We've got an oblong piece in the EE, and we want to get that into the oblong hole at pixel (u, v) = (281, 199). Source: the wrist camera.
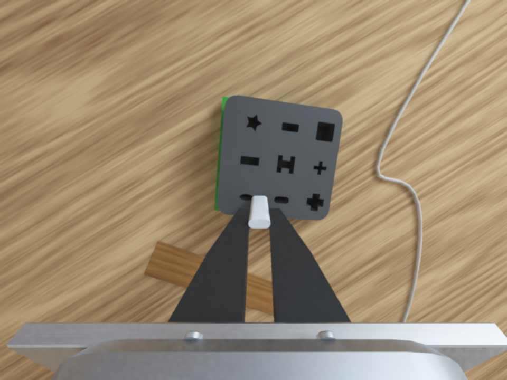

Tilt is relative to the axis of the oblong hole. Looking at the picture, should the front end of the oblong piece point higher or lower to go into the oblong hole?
lower
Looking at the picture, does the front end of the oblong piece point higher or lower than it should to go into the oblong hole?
higher
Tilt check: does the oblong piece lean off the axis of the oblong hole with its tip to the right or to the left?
right
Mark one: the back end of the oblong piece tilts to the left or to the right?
left
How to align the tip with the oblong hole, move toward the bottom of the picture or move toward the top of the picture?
down
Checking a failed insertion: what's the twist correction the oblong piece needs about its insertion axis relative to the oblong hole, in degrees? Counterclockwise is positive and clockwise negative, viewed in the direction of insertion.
-6°
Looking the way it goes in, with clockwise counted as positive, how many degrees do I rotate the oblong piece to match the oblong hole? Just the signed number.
+6
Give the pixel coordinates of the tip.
(259, 199)
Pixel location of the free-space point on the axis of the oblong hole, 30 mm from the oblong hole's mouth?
(294, 211)
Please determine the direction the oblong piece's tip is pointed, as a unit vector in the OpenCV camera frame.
[0.00, -0.21, 0.98]
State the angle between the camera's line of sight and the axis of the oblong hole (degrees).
19
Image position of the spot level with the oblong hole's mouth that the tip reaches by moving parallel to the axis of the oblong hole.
(259, 198)
